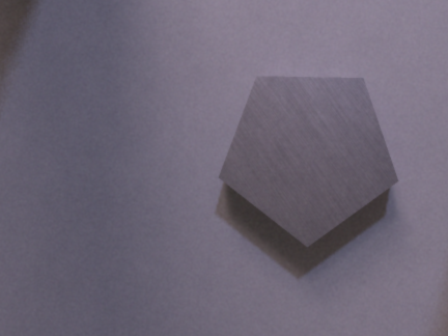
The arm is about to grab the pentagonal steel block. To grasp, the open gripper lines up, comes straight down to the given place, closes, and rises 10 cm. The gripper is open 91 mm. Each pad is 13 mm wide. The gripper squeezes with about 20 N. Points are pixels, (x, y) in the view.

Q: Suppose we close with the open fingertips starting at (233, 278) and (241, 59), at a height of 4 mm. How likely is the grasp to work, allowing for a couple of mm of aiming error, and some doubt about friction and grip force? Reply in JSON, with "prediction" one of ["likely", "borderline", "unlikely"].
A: {"prediction": "borderline"}
